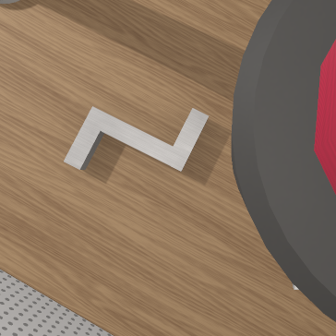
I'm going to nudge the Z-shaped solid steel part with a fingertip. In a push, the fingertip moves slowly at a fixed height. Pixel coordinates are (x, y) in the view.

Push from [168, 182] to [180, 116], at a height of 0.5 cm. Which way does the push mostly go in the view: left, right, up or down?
up

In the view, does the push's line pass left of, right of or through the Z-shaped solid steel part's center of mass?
Right of it

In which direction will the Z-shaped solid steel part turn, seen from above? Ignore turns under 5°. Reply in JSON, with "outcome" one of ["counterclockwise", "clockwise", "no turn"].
{"outcome": "counterclockwise"}
